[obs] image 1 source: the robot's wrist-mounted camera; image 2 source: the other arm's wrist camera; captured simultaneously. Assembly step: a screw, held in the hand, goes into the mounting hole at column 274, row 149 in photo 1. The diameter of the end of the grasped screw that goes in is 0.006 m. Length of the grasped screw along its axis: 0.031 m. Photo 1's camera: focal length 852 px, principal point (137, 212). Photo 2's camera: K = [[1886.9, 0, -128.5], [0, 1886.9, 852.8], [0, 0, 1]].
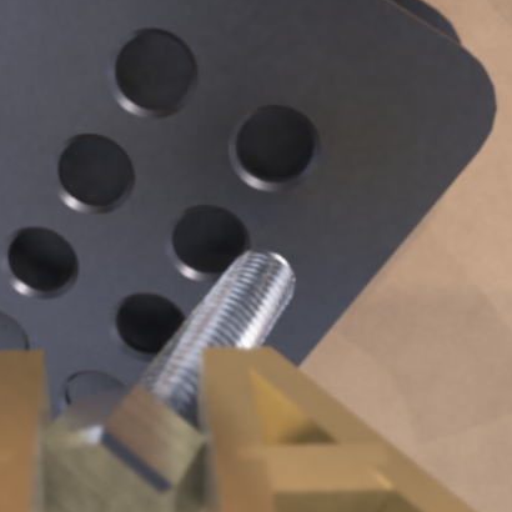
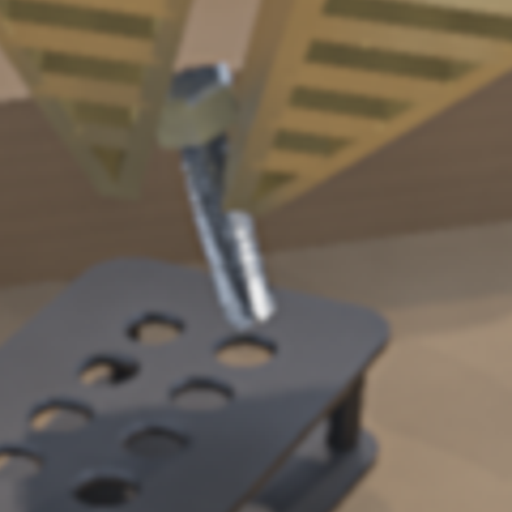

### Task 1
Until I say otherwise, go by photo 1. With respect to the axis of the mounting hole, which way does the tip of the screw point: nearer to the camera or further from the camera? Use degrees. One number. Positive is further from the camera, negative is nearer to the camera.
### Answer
-1

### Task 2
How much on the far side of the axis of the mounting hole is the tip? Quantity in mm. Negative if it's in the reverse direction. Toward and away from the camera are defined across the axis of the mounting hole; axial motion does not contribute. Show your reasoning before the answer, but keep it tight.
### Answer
Photo 1: tip at (264, 277), mounting hole at (274, 149)
Photo 2: tip at (250, 314), mounting hole at (244, 348)
Let g be the gap along the axis, d the offset away from photo 1's camera, and s the offset to the right in photo 1
s ≈ 0.2 mm
In photo 1 it looks 11.6 mm out along the axis: 0.34 g + 0.94 d = 11.6
In photo 2 it looks 4.3 mm out along the axis: 0.87 g - 0.49 d + 0.02 s = 4.3
Solving: g = 9.9 mm, d = 8.8 mm
Answer: 8.8

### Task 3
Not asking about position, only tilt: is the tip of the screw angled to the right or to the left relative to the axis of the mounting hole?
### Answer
right
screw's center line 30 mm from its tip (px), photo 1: (110, 489)
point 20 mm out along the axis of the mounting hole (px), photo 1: (265, 237)
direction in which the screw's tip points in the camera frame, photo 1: [0.44, -0.37, 0.82]
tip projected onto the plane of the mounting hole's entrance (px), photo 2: (247, 382)
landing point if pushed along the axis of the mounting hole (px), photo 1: (268, 231)

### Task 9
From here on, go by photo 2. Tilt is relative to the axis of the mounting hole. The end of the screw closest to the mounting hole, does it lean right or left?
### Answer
It leans right.

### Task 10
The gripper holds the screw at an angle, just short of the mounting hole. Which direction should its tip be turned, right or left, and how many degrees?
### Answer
Left, 16 degrees
